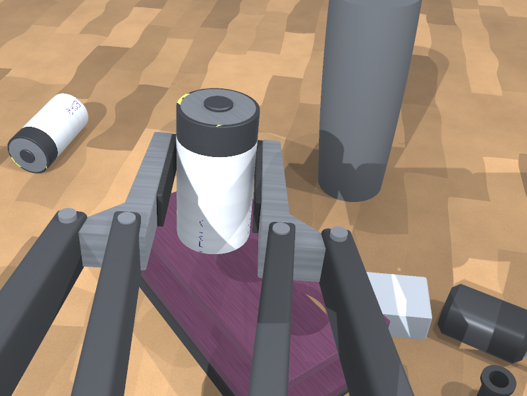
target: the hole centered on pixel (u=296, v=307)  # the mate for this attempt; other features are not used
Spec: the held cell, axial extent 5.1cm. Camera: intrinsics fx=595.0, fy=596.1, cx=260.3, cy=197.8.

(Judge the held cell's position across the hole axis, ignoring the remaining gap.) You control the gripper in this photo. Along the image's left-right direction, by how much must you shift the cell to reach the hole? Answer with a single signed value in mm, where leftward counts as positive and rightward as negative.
-34.2 mm
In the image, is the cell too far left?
Yes
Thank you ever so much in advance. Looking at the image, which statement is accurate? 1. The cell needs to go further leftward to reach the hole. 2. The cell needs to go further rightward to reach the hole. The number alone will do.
2
